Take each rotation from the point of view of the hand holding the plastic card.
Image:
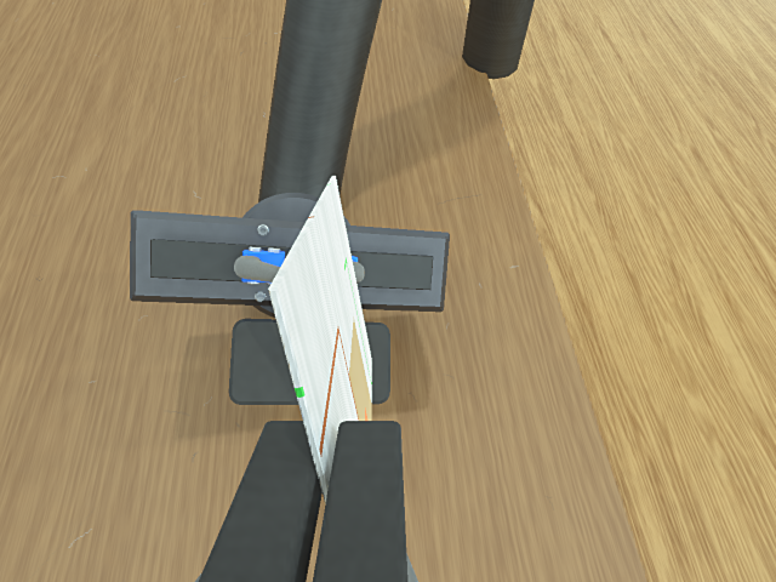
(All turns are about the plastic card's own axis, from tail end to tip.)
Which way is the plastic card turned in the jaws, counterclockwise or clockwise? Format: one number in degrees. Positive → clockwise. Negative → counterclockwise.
-9

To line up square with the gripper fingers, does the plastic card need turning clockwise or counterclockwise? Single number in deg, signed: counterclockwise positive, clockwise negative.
-9
